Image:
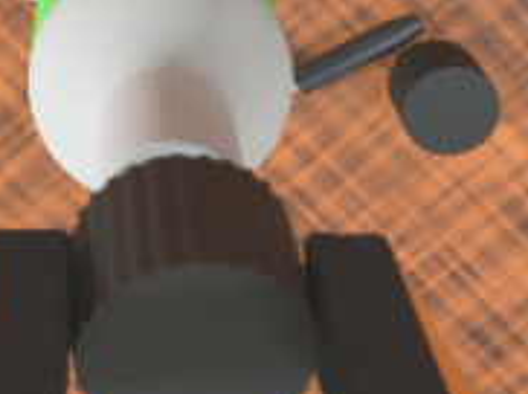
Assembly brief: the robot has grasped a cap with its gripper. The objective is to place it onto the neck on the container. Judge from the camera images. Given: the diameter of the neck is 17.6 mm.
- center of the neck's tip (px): (174, 211)
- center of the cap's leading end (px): (181, 243)
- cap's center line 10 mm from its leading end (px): (192, 321)
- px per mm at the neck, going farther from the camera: 7.9
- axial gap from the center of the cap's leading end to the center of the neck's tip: 13.9 mm
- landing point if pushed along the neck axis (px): (173, 168)
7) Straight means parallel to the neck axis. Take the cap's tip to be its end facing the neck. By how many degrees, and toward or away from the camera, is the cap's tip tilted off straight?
9 degrees, toward the camera.
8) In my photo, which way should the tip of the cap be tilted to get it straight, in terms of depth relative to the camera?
Away from the camera
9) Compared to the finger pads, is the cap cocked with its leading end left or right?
left
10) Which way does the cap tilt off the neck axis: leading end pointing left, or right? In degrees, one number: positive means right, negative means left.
-1
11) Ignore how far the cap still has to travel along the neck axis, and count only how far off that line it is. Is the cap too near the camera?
Yes
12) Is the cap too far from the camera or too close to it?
Too close to the camera, by 5.4 mm.
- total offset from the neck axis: 5.4 mm
